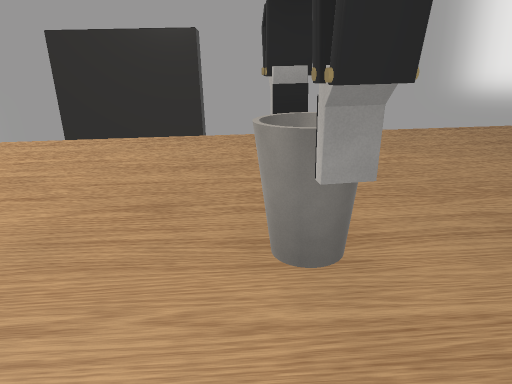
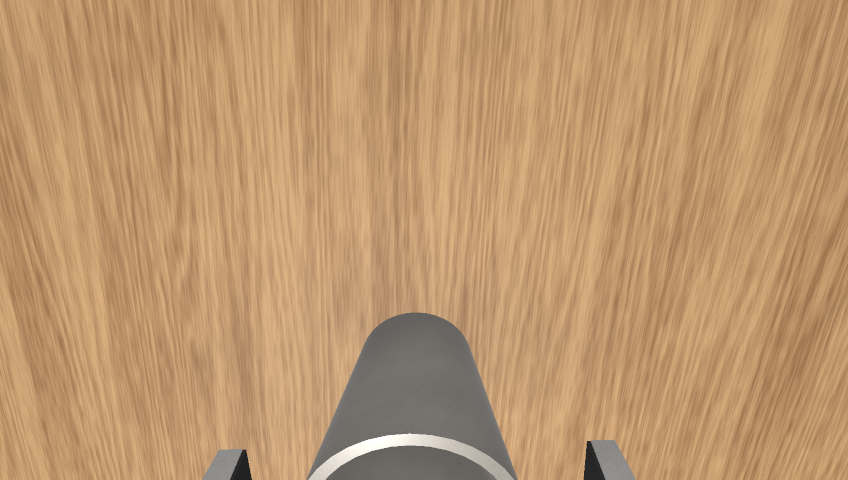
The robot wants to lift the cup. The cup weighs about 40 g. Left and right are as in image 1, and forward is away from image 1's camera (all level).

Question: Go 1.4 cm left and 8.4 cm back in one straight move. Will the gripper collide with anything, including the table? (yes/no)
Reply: yes
